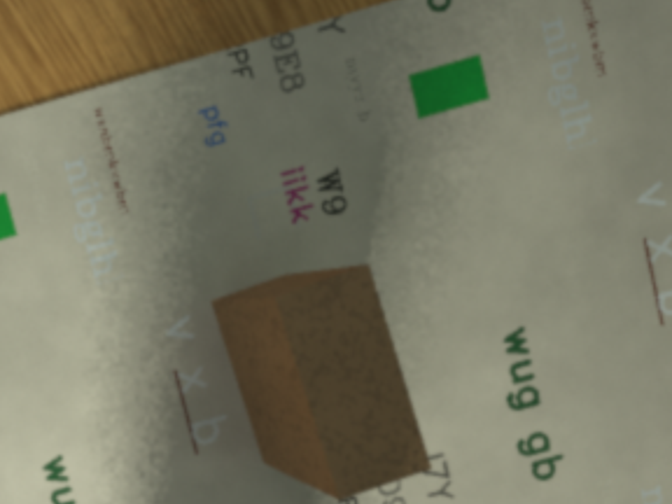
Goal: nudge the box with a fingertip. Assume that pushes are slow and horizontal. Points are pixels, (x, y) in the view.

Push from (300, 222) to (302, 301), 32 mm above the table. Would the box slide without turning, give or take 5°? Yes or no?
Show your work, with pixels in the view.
In the view, it goes mostly down.
The center of mass is at (309, 376). Projected to the push's height, it's at (305, 375).
The push's line passes through the center of mass.
Pushing down, through the center of mass, slides it with almost no turn.
Answer: Yes
